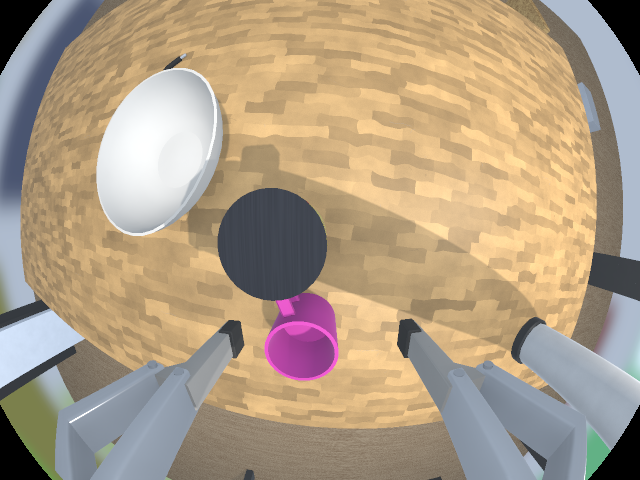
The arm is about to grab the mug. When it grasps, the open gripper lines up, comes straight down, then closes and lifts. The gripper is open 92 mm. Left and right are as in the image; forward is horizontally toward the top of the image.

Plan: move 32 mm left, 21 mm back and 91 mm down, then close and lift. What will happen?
It's held firmly, and lifts cleanly.

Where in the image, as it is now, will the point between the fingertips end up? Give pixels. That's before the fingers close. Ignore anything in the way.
(289, 308)

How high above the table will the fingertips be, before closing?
44 mm

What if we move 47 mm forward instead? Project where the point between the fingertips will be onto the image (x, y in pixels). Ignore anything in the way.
(319, 257)

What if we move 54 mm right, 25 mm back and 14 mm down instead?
(398, 353)

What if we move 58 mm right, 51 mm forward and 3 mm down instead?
(423, 248)

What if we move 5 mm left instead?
(310, 336)

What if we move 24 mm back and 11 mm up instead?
(319, 380)

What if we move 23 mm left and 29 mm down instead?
(287, 315)

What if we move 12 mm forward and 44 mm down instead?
(321, 293)

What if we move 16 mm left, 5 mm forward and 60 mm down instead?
(302, 294)
